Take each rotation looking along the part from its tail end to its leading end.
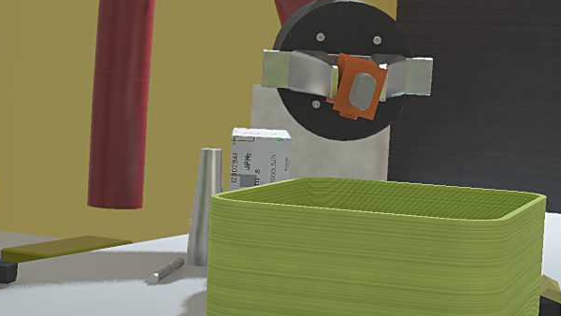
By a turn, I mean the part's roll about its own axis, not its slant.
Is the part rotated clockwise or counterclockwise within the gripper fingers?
counterclockwise
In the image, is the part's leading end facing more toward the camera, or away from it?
toward
